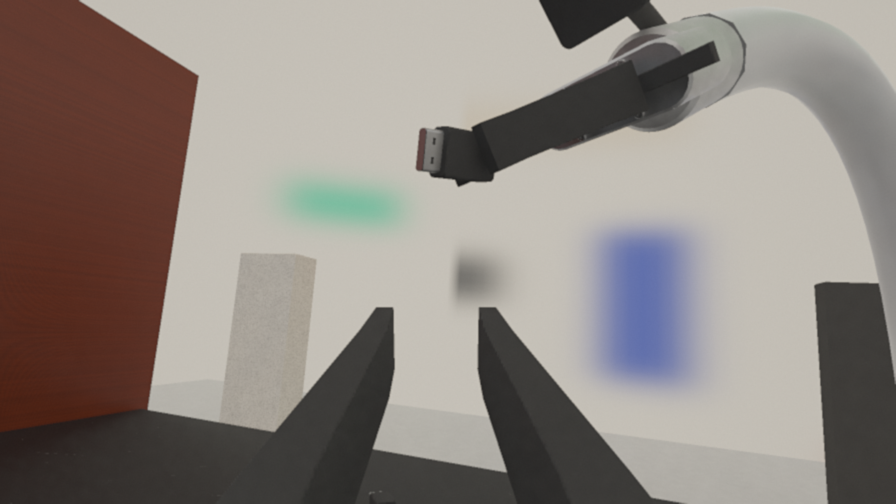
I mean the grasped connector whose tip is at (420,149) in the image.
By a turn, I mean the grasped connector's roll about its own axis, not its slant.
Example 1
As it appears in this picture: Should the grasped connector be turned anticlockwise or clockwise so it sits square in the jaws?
anticlockwise

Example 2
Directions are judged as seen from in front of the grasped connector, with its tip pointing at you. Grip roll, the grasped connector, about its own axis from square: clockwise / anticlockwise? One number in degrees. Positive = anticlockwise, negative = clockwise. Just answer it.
-19

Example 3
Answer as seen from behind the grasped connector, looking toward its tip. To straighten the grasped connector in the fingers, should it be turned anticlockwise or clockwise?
clockwise
